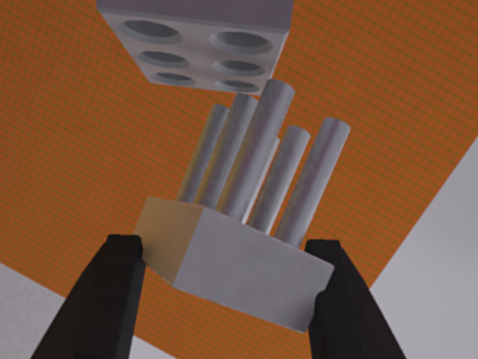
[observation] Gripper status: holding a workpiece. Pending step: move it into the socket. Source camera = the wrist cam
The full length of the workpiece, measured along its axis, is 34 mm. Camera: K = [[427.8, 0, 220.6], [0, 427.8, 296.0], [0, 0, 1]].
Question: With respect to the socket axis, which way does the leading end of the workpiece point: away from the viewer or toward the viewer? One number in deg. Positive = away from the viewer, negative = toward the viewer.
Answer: 8
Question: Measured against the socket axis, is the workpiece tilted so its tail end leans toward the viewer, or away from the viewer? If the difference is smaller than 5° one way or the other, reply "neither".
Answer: Toward
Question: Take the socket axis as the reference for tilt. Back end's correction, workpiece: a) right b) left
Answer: a
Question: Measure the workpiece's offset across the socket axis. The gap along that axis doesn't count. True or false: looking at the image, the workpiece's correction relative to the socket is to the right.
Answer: False
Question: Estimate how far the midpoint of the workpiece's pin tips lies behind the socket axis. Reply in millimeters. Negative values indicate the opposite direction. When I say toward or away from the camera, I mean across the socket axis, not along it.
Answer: 10.8
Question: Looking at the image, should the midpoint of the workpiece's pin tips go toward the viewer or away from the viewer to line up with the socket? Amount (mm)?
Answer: Toward, 10.8 mm
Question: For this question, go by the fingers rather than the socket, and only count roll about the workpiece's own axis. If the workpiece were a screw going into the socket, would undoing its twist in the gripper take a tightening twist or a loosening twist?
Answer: It would take a loosening twist of 24 degrees.
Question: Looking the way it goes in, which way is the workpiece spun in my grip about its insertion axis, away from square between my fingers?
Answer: Clockwise
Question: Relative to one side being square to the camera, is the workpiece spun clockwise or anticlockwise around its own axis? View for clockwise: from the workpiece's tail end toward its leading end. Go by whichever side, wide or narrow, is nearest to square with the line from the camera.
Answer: Clockwise
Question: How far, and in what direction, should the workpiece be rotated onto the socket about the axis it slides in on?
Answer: 22 degrees counterclockwise
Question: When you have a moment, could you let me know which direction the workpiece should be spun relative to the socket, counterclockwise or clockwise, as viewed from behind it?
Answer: Counterclockwise
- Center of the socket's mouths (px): (201, 64)
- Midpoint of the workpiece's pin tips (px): (274, 116)
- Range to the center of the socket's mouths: 7.8 cm
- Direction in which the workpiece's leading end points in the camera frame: [0.38, -0.92, -0.10]
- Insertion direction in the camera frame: [0.11, -0.96, -0.24]
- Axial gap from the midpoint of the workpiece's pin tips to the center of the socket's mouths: 4.6 mm
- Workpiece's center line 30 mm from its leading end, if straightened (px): (253, 273)
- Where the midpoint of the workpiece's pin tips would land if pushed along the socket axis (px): (277, 89)
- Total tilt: 18°
